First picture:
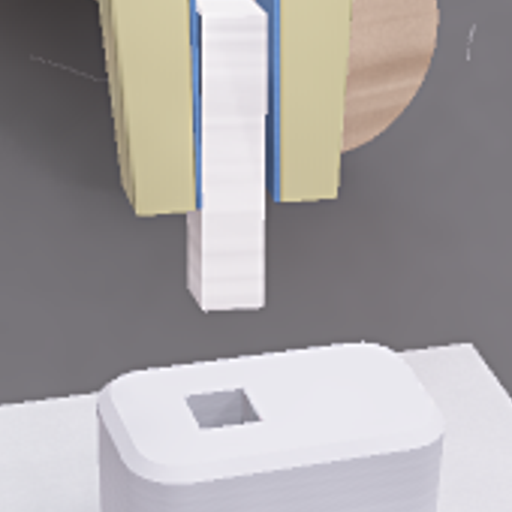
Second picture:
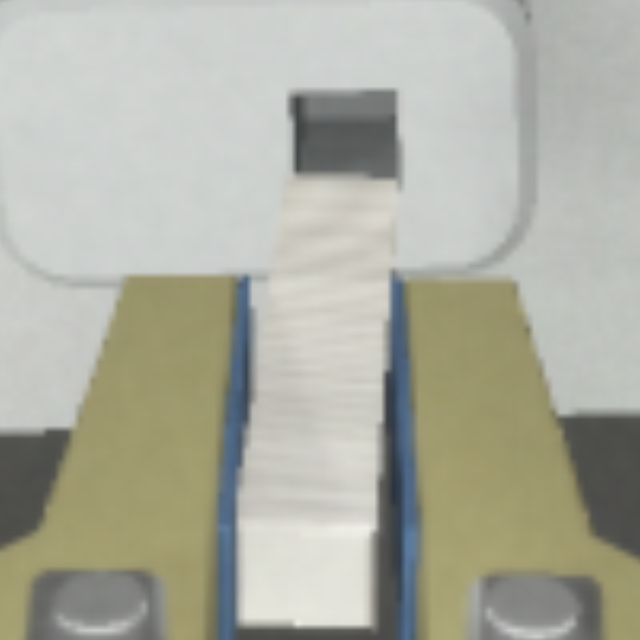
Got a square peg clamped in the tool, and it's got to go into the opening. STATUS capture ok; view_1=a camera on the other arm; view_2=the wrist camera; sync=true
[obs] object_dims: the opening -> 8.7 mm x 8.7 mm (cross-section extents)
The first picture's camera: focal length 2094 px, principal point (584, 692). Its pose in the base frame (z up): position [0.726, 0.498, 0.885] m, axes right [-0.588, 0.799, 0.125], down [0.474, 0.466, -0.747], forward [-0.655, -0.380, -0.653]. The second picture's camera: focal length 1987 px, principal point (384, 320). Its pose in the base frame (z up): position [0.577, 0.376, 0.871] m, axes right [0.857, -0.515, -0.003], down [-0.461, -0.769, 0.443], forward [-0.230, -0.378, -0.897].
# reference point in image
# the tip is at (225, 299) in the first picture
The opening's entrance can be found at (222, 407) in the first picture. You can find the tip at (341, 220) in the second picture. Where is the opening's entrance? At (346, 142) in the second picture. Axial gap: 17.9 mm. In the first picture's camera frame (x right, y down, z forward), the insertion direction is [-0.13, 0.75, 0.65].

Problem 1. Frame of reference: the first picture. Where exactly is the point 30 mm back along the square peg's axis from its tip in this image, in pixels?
(226, 77)
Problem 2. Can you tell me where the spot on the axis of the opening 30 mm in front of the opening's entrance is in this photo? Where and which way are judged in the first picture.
(224, 216)
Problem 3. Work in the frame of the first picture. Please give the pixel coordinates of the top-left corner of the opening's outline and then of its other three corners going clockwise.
(183, 394), (242, 386), (261, 420), (201, 428)
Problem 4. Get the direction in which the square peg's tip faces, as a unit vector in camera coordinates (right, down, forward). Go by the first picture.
[-0.09, 0.85, 0.52]
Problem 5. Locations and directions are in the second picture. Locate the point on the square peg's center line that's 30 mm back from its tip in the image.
(314, 479)
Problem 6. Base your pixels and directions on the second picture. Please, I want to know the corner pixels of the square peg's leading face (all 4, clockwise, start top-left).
(291, 176), (392, 180), (389, 263), (291, 260)
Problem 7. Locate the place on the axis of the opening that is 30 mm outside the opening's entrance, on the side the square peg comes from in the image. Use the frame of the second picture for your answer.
(337, 298)
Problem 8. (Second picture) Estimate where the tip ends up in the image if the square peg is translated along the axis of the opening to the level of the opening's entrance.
(345, 134)
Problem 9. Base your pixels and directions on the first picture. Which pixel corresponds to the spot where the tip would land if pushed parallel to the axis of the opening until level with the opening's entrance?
(223, 410)
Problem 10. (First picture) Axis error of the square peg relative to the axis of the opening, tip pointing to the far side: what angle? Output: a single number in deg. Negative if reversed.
-10
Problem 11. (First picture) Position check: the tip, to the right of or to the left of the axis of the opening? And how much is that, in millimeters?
Right, 0.2 mm
